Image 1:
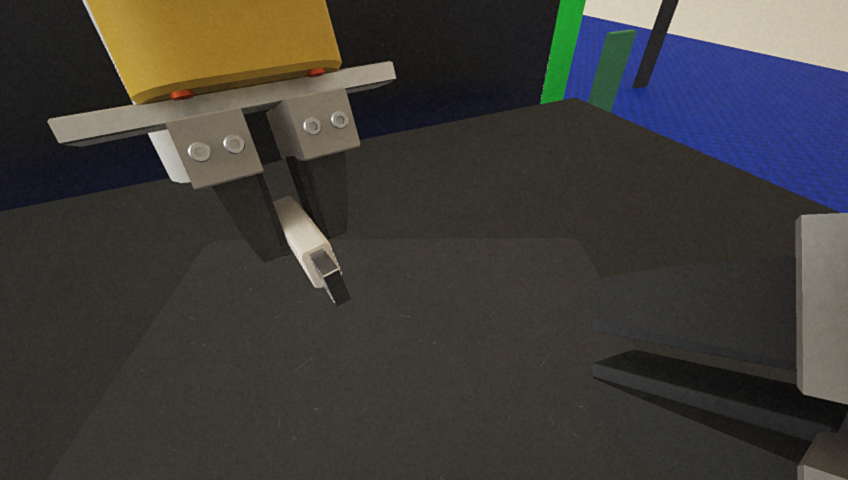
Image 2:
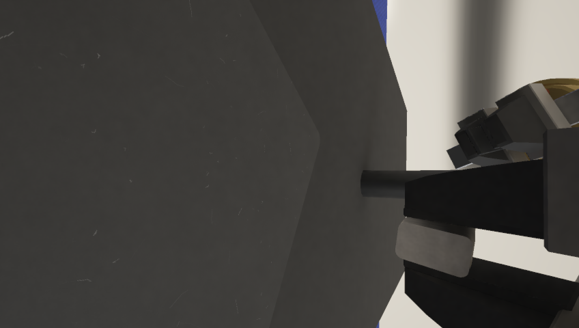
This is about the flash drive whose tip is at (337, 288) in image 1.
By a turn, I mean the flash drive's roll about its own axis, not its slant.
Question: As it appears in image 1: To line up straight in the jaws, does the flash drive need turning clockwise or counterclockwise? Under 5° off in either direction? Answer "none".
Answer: clockwise
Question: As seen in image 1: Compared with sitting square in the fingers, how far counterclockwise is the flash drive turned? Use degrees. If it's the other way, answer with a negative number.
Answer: +7
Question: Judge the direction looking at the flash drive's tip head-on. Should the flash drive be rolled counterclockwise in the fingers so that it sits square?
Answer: no
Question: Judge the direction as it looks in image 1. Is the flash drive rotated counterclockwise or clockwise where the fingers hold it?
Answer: counterclockwise
